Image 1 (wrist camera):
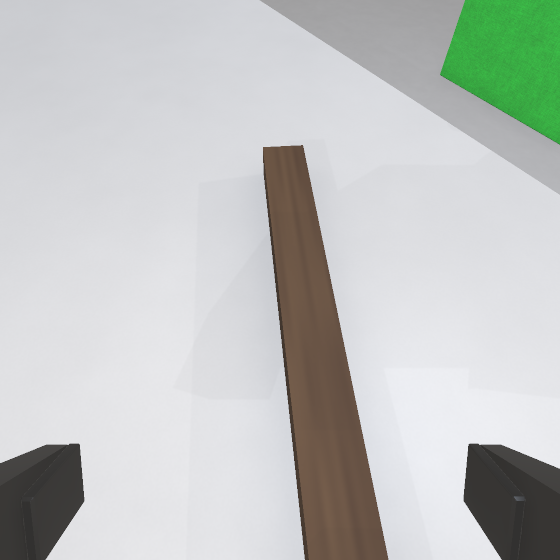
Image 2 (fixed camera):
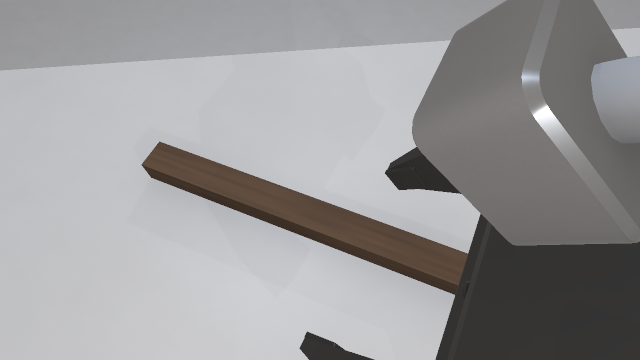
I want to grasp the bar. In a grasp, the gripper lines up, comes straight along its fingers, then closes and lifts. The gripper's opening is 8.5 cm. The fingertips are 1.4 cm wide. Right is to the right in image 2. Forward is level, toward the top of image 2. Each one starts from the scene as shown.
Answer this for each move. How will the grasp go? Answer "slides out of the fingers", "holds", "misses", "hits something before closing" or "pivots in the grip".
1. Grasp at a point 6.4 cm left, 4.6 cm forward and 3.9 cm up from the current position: misses
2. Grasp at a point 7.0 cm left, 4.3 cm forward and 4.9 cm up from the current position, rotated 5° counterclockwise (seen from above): misses
